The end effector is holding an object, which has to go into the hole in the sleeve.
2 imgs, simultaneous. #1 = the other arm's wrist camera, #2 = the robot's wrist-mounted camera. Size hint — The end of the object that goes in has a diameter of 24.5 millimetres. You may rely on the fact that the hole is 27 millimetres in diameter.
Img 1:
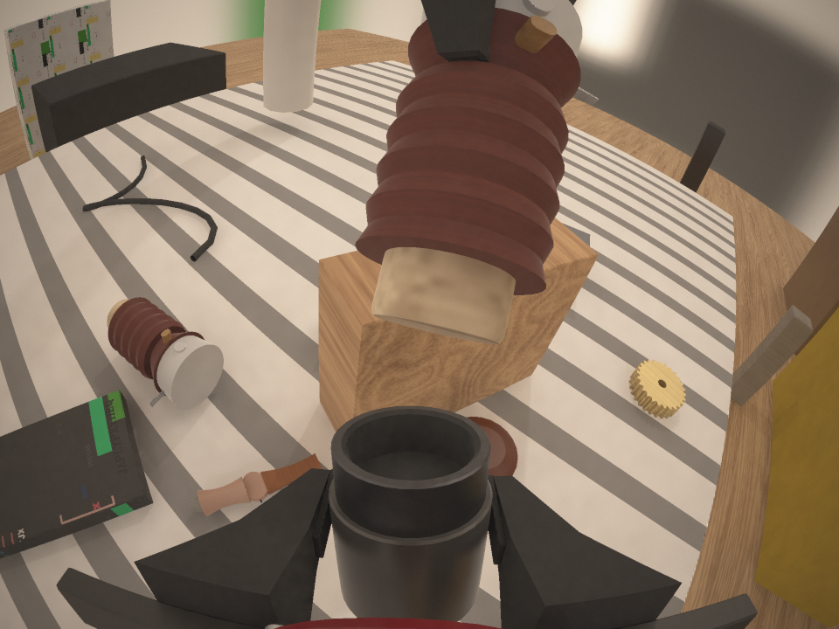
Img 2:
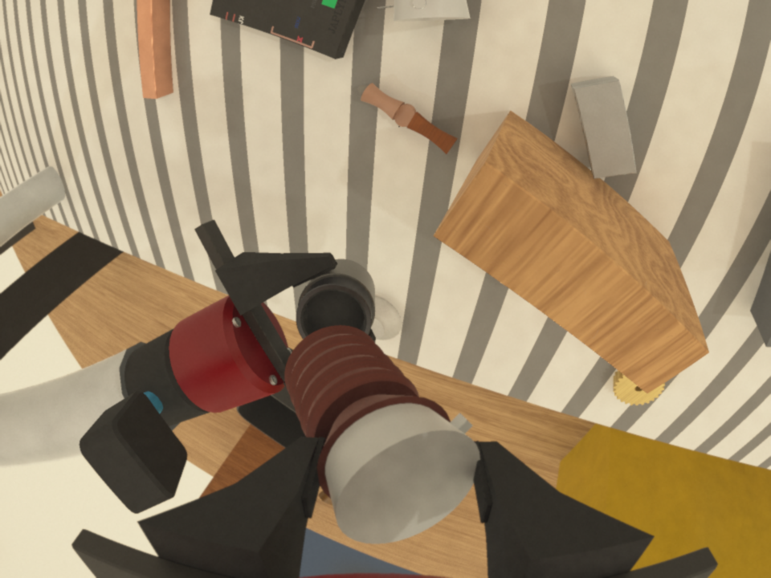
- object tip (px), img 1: (436, 330)
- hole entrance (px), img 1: (411, 439)
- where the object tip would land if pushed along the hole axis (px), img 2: (331, 332)
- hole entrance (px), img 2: (333, 321)
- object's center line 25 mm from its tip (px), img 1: (465, 201)
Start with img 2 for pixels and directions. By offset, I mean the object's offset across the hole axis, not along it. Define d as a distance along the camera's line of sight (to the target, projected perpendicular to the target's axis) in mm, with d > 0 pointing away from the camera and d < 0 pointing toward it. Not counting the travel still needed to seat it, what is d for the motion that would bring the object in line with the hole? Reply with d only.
-5.3
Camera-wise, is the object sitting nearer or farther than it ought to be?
farther
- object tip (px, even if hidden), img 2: (325, 357)
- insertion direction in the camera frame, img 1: [-0.01, 0.97, 0.26]
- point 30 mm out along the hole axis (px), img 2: (325, 350)
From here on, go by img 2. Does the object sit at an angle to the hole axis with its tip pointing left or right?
left
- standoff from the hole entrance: 24.6 mm
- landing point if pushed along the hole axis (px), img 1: (432, 447)
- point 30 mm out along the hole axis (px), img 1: (412, 296)
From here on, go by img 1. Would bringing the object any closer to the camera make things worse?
Yes
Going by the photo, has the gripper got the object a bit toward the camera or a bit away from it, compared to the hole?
A bit toward the camera, 3.0 mm.
